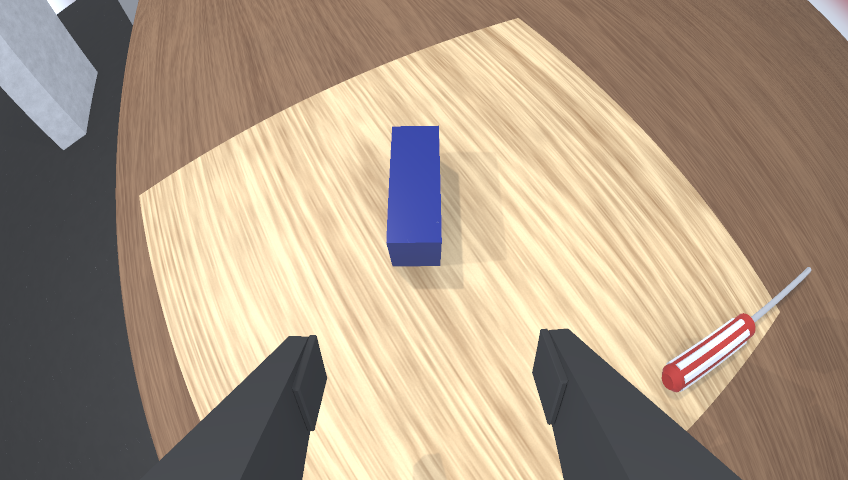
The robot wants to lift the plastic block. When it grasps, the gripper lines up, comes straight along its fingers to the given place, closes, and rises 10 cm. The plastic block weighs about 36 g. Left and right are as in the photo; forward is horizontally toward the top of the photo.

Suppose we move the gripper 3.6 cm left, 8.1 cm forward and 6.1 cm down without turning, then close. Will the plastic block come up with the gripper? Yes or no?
No

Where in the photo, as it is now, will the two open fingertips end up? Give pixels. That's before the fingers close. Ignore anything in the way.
[299, 200] and [410, 195]

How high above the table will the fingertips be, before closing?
1.7 cm

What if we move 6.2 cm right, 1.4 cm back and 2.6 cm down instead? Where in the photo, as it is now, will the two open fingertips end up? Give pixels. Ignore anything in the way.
[542, 407] and [681, 384]

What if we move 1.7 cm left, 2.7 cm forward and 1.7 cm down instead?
[292, 278] and [462, 275]

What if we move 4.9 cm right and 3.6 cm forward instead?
[506, 227] and [666, 224]

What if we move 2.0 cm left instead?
[253, 352] and [459, 354]

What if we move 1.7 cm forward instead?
[327, 291] and [530, 285]

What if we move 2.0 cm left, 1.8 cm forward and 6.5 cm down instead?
[320, 333] and [447, 332]

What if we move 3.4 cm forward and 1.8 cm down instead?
[345, 257] and [512, 253]
